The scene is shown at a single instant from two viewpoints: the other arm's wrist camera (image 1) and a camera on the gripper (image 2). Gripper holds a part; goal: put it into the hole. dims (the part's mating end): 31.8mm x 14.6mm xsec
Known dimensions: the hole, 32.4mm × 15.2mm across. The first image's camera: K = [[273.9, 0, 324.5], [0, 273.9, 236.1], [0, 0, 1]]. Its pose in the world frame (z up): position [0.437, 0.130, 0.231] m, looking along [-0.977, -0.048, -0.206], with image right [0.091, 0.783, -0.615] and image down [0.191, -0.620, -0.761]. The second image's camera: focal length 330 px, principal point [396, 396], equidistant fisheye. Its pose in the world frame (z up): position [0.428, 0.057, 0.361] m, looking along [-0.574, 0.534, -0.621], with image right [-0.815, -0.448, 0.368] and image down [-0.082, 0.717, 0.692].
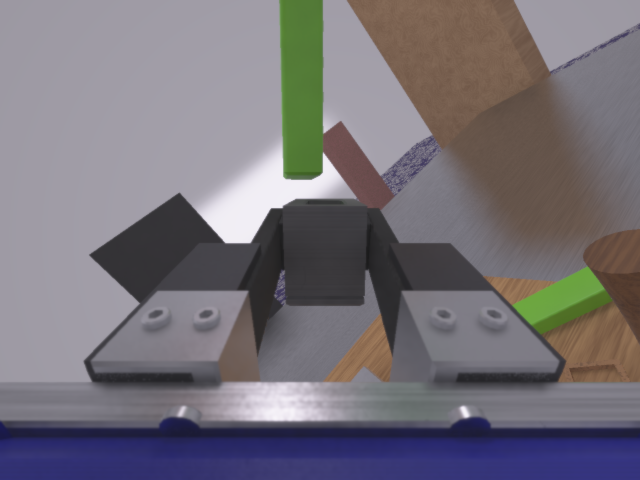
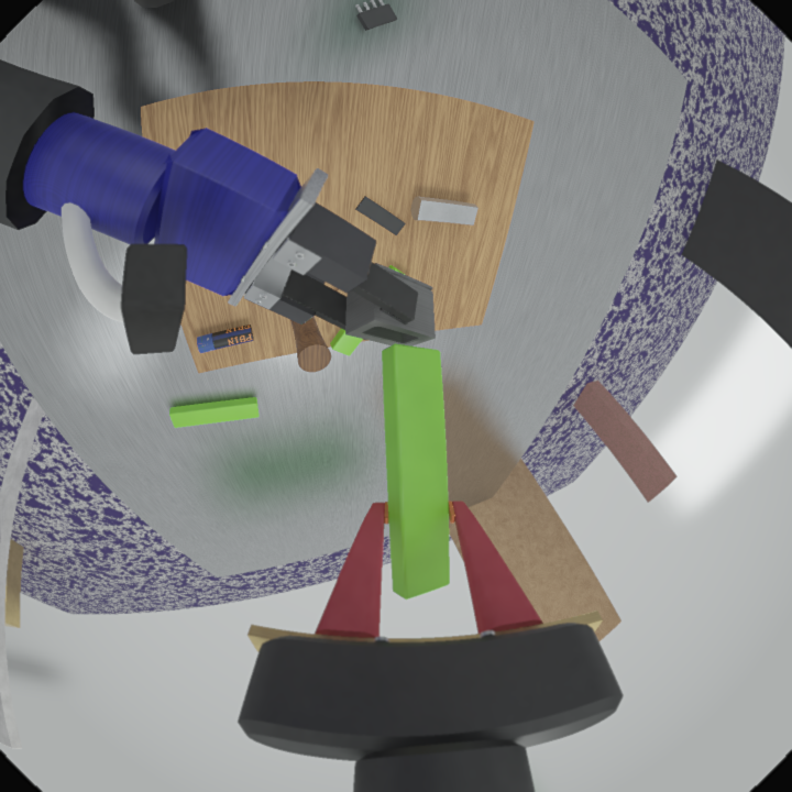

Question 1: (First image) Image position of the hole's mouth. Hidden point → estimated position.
[324, 201]
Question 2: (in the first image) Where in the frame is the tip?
[301, 177]
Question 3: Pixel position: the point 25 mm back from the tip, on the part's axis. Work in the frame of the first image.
[300, 115]
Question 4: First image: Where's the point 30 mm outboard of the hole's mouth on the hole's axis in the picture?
[324, 122]
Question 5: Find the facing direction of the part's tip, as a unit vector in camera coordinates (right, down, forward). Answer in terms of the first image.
[0.00, 0.99, 0.15]
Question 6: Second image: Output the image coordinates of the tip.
[411, 349]
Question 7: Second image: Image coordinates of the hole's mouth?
[391, 336]
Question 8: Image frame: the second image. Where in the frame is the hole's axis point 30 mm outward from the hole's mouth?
[391, 387]
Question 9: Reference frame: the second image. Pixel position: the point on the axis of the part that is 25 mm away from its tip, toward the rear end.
[413, 394]
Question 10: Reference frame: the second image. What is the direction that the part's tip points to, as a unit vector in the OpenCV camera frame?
[-0.04, -0.99, 0.13]
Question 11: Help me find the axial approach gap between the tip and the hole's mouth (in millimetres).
9
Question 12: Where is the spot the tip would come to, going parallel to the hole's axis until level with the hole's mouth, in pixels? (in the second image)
[410, 333]
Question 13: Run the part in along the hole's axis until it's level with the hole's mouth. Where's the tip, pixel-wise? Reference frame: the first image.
[301, 200]
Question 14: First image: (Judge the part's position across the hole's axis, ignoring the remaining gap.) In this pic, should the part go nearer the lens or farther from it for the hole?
Nearer
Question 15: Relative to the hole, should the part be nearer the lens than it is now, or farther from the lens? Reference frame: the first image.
Nearer
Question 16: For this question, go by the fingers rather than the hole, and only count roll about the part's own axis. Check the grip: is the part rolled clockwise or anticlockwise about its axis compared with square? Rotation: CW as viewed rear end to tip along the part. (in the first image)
Clockwise
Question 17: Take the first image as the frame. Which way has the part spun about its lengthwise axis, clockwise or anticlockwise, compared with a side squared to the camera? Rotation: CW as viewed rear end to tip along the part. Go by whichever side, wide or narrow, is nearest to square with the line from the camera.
Anticlockwise
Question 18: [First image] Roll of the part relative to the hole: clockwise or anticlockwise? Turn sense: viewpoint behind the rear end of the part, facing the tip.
Anticlockwise
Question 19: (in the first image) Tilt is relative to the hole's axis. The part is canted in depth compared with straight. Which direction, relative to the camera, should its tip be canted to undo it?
Away from the camera
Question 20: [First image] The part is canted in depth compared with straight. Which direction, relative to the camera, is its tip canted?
Toward the camera
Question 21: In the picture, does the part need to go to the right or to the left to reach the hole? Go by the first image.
It needs to go to the right.
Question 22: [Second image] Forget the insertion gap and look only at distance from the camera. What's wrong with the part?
Too close to the camera.
